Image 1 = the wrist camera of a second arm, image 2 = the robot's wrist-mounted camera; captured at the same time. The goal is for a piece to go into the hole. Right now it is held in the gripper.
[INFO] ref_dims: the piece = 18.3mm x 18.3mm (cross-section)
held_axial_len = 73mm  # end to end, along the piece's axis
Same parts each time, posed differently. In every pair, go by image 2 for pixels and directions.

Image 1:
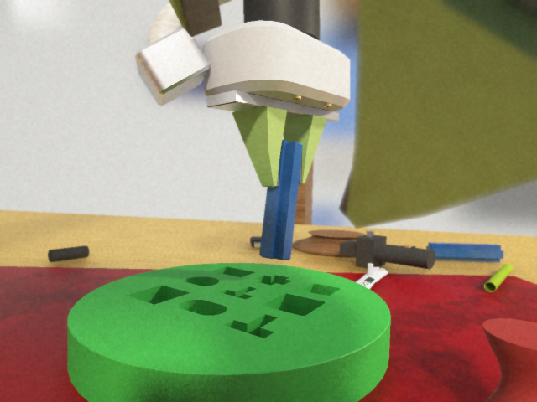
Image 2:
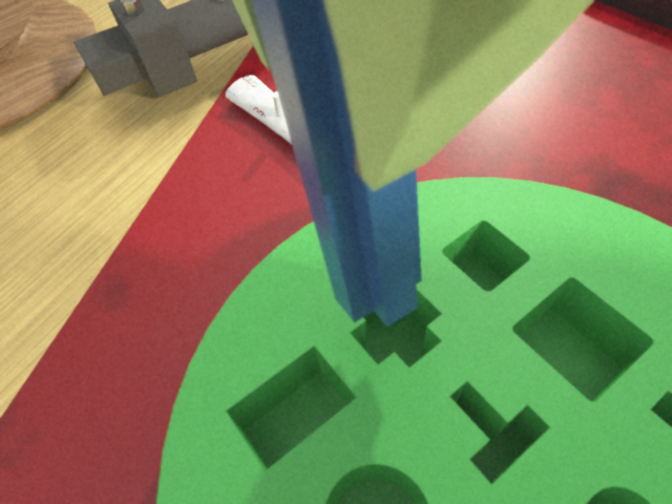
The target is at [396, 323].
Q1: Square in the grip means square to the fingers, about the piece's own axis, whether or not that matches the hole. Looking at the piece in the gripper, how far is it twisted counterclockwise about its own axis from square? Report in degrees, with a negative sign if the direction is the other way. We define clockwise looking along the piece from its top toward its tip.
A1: 0

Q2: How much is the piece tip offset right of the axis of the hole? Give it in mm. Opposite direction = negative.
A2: -4

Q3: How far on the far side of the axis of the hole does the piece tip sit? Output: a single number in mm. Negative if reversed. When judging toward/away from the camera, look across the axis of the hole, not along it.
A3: 1
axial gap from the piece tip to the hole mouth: 12 mm

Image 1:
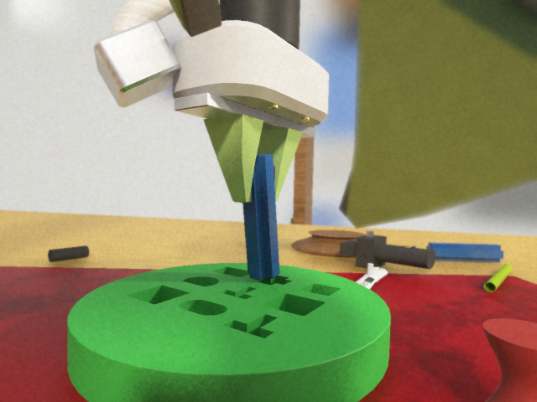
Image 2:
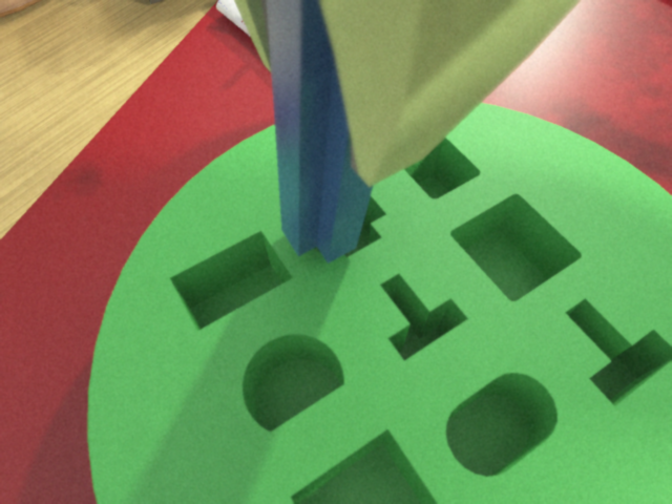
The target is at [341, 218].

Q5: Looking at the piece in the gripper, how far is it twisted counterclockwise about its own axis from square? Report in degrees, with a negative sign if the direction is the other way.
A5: 0

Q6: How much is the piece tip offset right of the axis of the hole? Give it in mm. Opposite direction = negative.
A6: -5

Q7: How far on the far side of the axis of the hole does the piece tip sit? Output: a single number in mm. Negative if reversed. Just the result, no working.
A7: -4
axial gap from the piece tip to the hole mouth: 2 mm

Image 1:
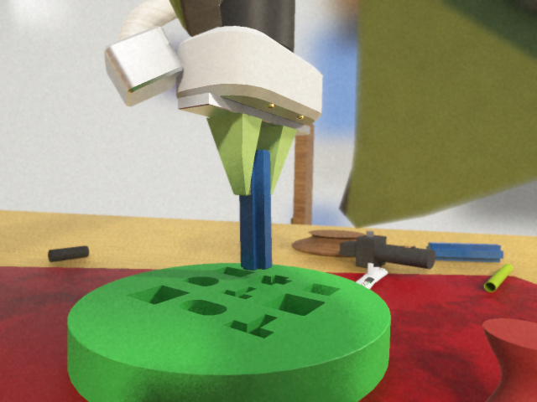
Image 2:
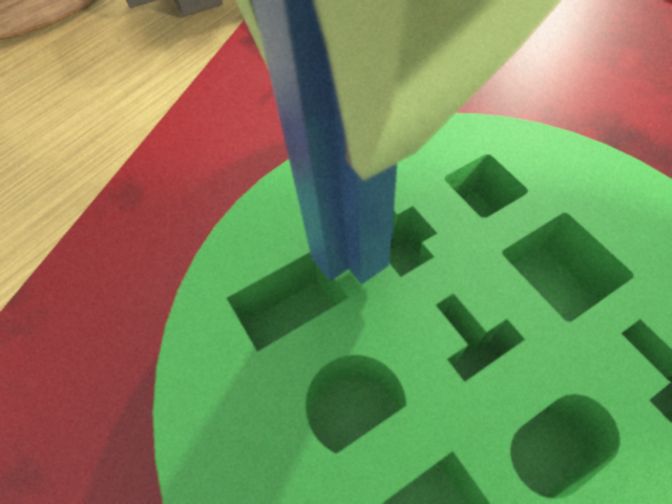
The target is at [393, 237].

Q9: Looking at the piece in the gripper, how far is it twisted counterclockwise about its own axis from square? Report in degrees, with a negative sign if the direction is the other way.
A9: 4

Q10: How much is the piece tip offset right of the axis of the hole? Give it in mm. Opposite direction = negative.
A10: -10

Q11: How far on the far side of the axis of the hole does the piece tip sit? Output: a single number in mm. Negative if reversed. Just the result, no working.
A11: -8
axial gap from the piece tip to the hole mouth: 5 mm

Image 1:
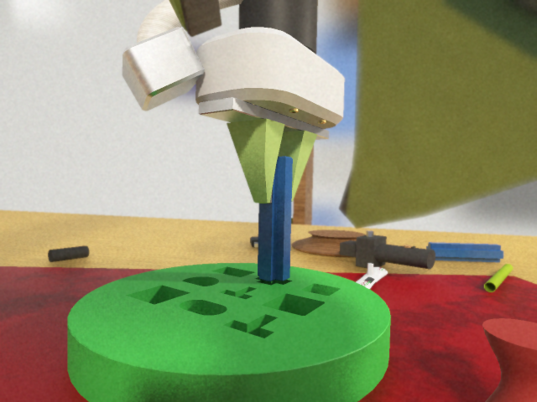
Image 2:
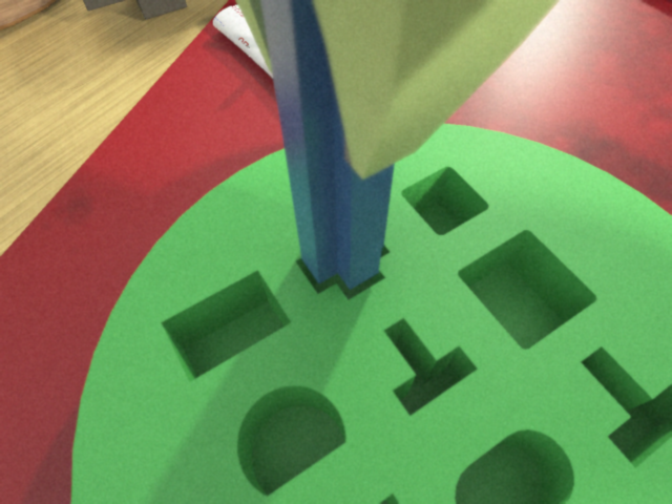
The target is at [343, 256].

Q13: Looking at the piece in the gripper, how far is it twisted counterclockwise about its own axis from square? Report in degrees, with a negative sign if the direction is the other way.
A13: 0

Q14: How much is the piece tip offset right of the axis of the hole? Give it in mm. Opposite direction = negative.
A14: 0

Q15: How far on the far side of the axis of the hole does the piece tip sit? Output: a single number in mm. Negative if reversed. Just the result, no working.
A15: 0
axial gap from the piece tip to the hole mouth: 1 mm
